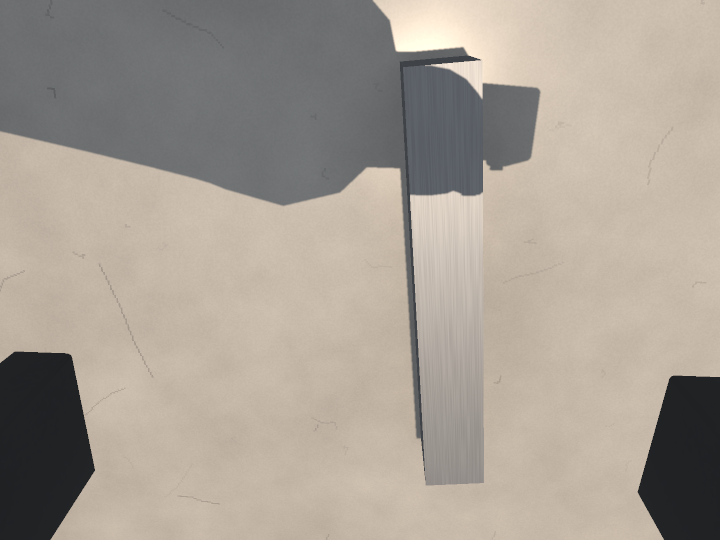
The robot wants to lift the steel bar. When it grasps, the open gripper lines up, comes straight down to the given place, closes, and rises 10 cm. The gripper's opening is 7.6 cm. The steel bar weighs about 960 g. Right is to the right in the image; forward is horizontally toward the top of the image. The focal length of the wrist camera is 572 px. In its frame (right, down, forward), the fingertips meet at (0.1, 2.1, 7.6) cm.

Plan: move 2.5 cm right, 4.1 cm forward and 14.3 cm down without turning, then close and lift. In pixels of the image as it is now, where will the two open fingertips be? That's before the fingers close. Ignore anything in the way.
(335, 49) and (563, 55)

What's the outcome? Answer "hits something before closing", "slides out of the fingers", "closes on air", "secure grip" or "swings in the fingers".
swings in the fingers

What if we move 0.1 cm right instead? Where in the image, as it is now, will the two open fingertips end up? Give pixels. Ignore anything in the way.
(94, 416) and (663, 438)

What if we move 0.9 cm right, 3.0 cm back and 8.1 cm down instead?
(269, 324) and (538, 333)
